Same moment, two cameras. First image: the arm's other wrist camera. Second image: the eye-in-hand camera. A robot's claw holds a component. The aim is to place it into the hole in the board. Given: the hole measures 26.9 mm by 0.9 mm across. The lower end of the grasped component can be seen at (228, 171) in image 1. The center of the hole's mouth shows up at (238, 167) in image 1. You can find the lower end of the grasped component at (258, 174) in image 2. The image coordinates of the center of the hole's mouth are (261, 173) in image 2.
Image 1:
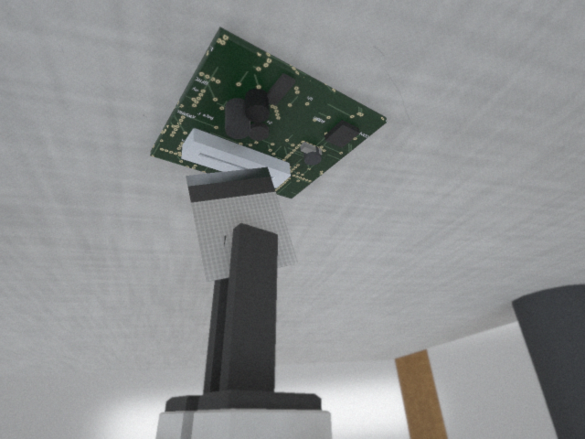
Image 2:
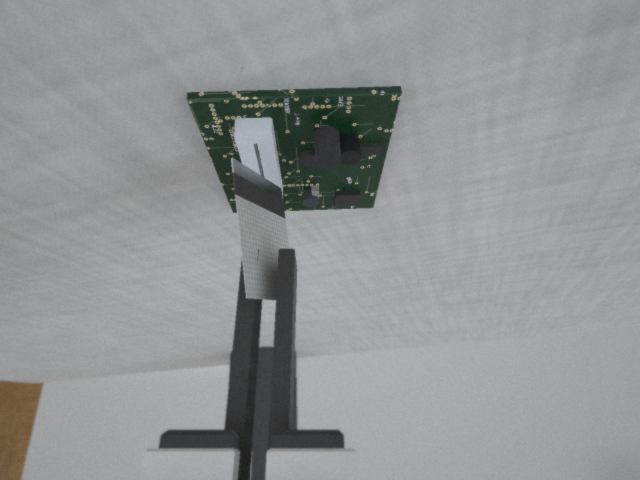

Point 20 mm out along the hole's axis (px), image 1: (239, 220)
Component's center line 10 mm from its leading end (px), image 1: (234, 197)
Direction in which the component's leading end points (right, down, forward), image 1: [-0.28, -0.85, 0.44]
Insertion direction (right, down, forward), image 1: [-0.08, -0.88, 0.47]
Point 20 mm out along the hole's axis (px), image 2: (260, 235)
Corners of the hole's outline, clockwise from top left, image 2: (253, 145), (257, 144), (268, 197), (265, 197)
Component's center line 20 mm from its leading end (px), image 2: (267, 243)
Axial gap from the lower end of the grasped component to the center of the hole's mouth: 2.9 mm
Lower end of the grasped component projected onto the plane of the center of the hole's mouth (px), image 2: (258, 166)
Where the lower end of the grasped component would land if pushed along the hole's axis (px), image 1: (228, 164)
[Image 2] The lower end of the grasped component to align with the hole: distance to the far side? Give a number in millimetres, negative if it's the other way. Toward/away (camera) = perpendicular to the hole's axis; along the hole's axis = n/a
3.6
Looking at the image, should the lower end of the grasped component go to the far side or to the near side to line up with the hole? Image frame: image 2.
Far side
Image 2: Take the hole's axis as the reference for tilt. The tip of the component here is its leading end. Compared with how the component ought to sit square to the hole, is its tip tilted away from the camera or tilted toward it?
Toward it
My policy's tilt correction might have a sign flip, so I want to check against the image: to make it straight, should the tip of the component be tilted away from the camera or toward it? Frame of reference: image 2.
The tip should be tilted away from the camera.
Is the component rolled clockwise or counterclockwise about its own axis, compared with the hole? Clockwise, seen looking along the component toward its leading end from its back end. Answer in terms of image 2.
Counterclockwise
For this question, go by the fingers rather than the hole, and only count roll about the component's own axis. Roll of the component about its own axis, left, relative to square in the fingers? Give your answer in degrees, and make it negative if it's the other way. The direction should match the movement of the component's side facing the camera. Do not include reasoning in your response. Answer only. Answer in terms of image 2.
22
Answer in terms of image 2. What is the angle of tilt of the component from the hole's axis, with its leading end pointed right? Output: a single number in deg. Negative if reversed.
-8
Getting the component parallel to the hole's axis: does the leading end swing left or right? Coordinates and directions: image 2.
Right
